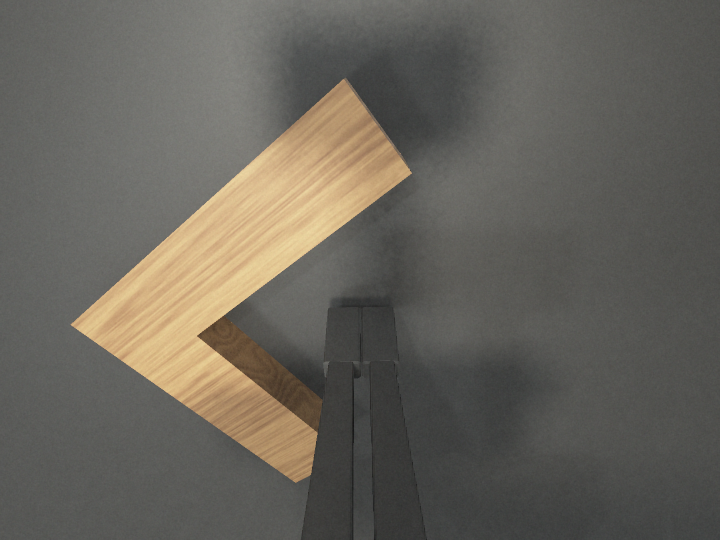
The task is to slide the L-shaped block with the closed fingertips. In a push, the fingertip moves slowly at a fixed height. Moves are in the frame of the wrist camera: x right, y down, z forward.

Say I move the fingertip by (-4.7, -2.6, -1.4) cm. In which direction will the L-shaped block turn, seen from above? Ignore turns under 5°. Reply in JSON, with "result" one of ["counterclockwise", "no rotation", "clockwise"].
{"result": "counterclockwise"}
